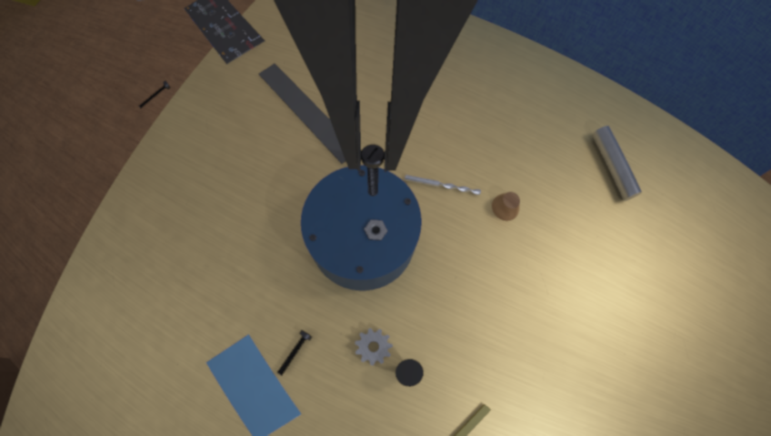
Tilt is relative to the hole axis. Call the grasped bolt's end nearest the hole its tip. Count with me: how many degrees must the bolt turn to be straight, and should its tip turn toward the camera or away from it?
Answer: 2.8 degrees, away from the camera.
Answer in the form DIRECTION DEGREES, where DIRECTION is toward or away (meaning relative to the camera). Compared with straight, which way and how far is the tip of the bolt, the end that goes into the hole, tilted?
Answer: toward 2.8
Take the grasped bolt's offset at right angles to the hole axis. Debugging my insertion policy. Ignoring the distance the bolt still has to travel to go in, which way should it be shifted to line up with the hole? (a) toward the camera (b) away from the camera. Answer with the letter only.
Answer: b
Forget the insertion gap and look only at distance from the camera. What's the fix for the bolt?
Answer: Move it away from the camera.
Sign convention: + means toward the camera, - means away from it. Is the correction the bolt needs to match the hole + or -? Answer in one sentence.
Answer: The correction is -.
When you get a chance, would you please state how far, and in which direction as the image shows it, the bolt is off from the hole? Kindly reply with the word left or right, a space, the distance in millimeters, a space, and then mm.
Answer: left 2 mm
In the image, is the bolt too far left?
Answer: Yes
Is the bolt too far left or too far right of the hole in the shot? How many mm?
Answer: Left, 2 mm
